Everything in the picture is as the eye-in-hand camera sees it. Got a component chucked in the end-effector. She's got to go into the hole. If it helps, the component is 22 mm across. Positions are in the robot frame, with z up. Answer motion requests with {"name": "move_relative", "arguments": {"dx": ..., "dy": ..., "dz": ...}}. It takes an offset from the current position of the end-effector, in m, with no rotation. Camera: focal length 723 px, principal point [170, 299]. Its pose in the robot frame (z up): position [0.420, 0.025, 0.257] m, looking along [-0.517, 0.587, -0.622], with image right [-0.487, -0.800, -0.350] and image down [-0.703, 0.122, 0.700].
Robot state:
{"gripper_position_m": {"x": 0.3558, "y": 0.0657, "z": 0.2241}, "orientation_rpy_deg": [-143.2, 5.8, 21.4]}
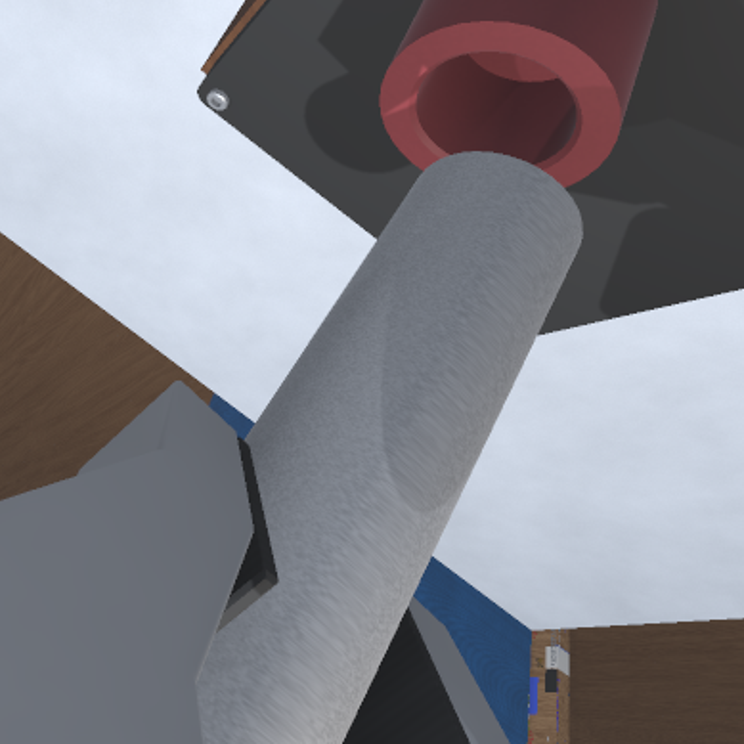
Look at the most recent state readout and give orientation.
[-143.2, 5.8, 21.4]
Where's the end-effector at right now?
{"x": 0.3558, "y": 0.0657, "z": 0.2241}
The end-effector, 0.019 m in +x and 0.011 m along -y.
{"name": "move_relative", "arguments": {"dx": 0.0190, "dy": -0.0110, "dz": 0.0000}}
